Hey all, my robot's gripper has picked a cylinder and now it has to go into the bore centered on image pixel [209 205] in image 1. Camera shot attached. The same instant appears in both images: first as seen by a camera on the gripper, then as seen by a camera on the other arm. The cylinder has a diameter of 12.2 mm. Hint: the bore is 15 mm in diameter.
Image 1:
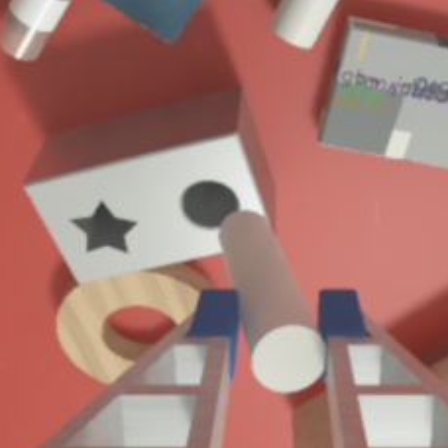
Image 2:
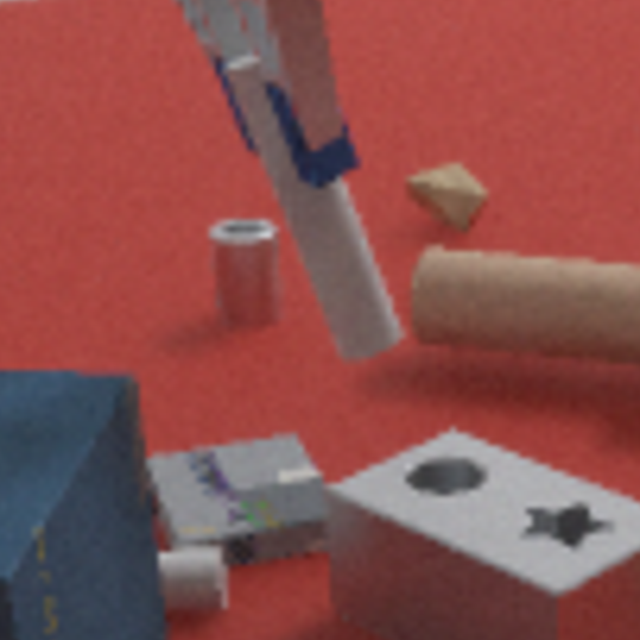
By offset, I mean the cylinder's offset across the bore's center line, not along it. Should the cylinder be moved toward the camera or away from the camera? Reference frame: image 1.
away from the camera
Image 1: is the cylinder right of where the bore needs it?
yes
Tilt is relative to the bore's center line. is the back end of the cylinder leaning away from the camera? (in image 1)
no
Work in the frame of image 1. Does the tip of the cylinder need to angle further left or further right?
Further right
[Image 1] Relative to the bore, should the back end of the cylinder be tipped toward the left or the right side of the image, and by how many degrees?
Toward the left side, 8 degrees
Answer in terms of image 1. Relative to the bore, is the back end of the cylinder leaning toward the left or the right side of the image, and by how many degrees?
Toward the right side, 8 degrees
